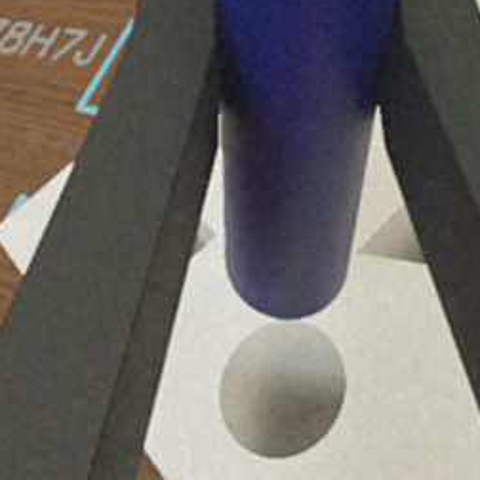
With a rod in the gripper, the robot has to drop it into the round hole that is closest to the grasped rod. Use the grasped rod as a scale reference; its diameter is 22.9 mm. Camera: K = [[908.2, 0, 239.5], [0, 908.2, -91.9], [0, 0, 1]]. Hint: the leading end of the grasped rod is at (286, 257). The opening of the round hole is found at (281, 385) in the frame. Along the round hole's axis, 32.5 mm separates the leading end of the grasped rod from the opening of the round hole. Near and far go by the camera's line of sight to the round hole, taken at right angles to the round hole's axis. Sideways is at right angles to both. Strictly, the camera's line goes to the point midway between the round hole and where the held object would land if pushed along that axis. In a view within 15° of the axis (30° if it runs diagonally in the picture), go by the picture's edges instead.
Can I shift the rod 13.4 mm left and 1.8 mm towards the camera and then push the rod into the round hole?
Not yet. Swing the rod's top 14° left and 13° away from the camera, pivoting on its tip. Then make that move, and slide it straight in.
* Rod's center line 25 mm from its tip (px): (291, 186)
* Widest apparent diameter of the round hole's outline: 142 px
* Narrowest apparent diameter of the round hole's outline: 124 px
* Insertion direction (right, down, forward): [0.31, 0.74, 0.60]
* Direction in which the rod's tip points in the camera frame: [0.00, 0.73, 0.68]
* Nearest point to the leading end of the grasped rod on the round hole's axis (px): (229, 308)
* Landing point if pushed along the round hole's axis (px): (331, 338)
